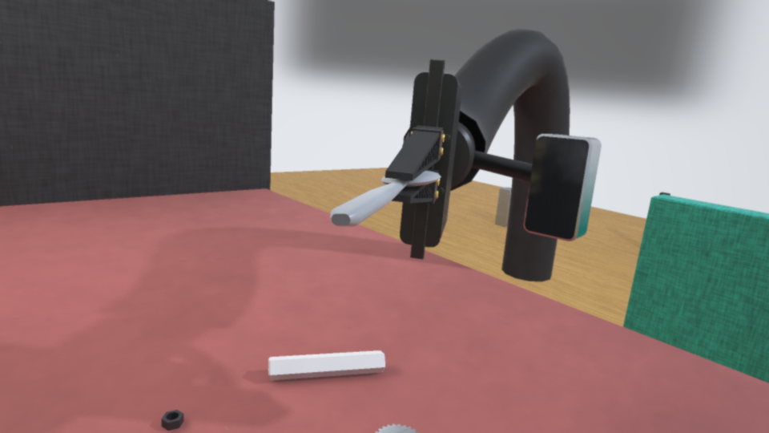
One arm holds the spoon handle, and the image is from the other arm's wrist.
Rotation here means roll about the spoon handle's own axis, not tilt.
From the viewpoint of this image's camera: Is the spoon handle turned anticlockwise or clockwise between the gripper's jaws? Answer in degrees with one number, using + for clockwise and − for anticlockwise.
-7.4
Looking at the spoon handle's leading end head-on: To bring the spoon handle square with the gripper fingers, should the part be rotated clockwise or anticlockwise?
Clockwise
